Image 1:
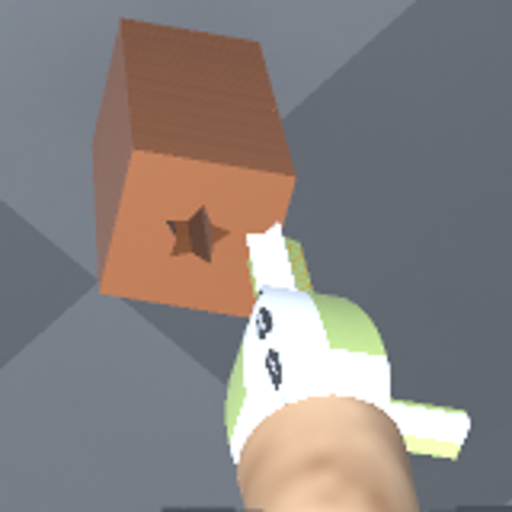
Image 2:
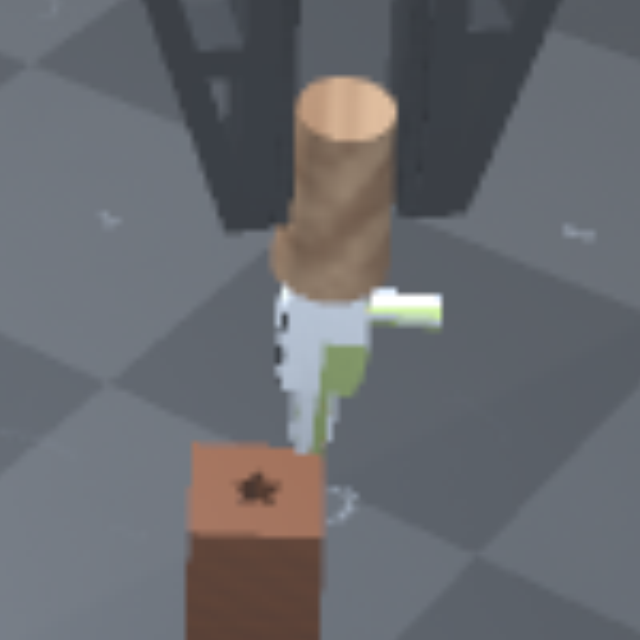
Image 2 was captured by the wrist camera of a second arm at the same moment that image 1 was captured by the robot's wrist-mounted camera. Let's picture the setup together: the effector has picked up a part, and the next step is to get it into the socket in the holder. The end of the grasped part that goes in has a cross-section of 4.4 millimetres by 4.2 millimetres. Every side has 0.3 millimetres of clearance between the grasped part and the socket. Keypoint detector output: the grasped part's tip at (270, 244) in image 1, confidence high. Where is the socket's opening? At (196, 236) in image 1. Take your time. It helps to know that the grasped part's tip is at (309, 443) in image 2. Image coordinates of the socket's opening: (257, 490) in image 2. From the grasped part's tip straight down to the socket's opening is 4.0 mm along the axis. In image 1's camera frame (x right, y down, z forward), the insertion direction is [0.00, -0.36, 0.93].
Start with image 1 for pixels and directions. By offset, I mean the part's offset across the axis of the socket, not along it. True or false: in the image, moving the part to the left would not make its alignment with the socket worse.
True
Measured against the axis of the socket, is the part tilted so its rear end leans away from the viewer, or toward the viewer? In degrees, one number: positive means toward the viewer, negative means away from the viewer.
-5
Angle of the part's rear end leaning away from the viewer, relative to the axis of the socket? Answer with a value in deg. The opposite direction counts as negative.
5
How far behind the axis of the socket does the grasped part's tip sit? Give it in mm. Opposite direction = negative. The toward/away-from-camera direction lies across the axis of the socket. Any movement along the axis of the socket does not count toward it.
-0.6
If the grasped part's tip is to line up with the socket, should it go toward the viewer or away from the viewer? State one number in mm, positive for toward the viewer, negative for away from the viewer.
-0.6
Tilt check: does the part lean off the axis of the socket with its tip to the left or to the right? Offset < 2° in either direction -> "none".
none
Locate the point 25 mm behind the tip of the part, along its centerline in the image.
(324, 476)
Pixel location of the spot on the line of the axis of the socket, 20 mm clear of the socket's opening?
(219, 387)
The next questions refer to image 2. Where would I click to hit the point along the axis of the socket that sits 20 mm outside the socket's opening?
(263, 331)
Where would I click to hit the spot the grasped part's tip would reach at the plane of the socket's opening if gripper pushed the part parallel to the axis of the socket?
(308, 474)
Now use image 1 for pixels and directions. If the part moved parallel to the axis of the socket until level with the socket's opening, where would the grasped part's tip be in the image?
(264, 217)
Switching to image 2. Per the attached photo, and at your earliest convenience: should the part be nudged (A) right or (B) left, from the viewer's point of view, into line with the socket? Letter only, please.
B
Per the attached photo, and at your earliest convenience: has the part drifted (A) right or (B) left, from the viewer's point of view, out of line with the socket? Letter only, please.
A
